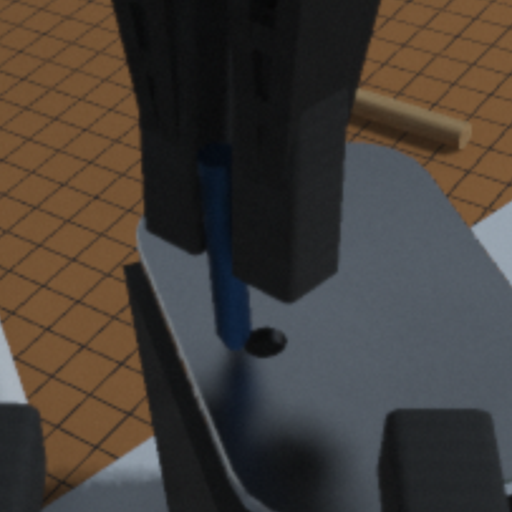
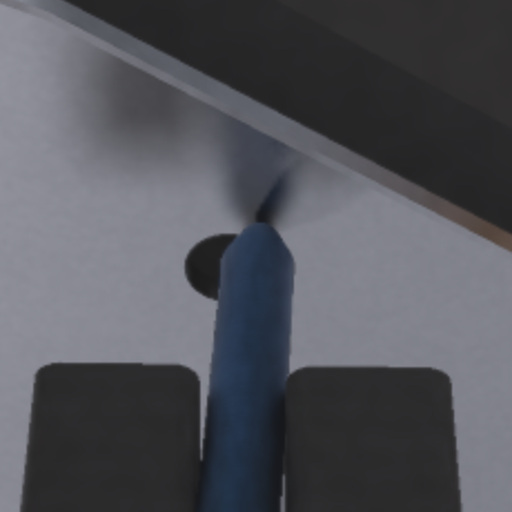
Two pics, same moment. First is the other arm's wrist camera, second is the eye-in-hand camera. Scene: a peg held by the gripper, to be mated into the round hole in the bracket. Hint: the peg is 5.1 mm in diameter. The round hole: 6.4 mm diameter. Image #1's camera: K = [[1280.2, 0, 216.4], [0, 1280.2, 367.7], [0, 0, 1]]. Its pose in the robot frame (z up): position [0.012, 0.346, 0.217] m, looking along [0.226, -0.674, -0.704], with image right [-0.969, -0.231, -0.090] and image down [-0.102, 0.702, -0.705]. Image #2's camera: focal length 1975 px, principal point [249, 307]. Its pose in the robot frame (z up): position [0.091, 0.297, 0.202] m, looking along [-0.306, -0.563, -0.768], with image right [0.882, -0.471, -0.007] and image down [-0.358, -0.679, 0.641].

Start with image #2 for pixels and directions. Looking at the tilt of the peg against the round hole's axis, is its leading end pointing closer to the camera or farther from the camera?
farther

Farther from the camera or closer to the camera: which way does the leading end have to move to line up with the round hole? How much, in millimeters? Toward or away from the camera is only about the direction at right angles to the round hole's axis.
farther, 3.7 mm

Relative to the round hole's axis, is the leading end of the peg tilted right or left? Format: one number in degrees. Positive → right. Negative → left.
2.6

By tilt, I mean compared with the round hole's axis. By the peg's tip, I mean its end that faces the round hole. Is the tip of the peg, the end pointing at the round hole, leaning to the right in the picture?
Yes

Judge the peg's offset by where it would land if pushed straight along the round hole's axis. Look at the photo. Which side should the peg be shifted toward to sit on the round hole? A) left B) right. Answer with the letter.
A

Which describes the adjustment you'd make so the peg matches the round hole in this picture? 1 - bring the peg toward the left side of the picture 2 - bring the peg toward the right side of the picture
1
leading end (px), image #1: [235, 343]
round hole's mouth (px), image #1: [264, 342]
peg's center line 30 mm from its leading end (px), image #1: [219, 178]
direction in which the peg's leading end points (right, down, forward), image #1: [0.07, 0.67, 0.74]
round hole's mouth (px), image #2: [228, 268]
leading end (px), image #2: [260, 238]
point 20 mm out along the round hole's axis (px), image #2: [223, 462]
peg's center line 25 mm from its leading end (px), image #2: [240, 482]
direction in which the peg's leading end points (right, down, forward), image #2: [0.05, -0.62, 0.78]
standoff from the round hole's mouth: 1.3 mm
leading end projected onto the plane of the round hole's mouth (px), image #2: [260, 228]
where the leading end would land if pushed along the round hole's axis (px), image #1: [235, 350]

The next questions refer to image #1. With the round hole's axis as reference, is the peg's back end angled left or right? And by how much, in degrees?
right, 0.7°

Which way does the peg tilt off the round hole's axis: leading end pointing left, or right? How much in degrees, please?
left, 0.7°
